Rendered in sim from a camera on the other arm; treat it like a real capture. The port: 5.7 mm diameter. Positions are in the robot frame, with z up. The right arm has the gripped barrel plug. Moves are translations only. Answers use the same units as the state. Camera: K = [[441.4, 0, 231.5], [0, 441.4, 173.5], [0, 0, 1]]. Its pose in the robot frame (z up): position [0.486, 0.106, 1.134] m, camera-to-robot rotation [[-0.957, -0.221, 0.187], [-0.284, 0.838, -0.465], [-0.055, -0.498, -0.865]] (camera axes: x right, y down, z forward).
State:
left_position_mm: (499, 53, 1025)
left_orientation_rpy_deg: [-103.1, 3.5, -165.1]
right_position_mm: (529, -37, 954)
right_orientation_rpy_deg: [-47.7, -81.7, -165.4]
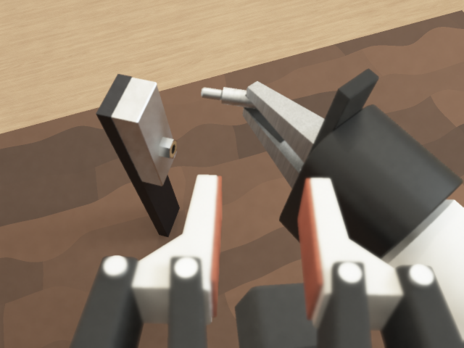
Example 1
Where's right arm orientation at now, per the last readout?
[-47.7, -81.7, -165.4]

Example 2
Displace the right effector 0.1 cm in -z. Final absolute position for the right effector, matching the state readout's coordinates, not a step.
(529, -37, 953)
